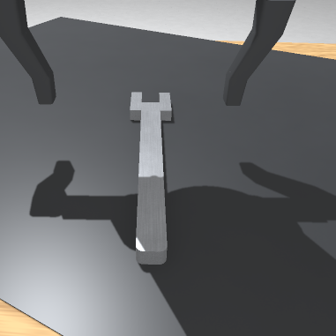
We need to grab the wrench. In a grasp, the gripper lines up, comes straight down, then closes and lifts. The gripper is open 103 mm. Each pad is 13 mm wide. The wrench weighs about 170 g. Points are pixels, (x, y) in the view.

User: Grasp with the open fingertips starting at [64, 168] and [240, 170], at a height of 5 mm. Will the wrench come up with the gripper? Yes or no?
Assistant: Yes
